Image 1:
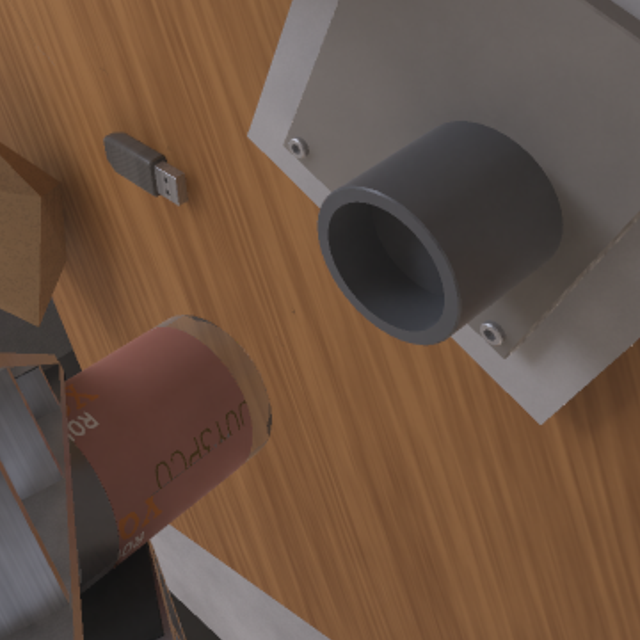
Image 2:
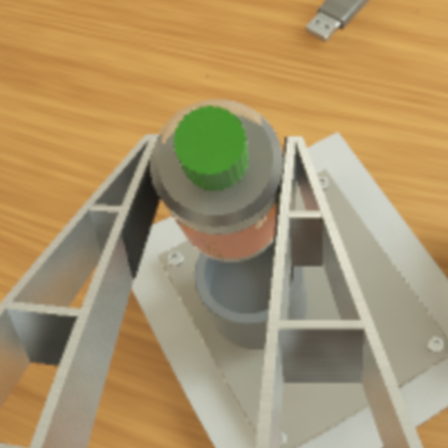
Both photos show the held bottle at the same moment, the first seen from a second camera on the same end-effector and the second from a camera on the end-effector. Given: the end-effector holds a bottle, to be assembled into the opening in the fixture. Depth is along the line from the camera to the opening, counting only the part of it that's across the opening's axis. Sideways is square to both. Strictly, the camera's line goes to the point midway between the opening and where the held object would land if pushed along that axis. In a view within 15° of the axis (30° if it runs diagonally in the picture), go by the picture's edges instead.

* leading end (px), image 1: (216, 381)
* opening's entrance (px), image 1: (382, 267)
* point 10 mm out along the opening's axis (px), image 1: (348, 291)
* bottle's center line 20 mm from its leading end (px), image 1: (139, 434)
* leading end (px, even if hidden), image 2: (231, 212)
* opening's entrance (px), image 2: (248, 271)
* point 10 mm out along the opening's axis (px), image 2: (245, 260)
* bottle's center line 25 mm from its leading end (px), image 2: (224, 188)
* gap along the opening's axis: 44.7 mm
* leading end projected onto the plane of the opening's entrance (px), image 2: (249, 272)
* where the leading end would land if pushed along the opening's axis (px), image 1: (383, 265)
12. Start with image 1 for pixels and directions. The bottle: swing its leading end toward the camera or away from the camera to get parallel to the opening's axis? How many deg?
14° toward
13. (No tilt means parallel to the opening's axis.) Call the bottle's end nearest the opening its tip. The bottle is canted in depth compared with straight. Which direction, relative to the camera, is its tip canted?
Away from the camera
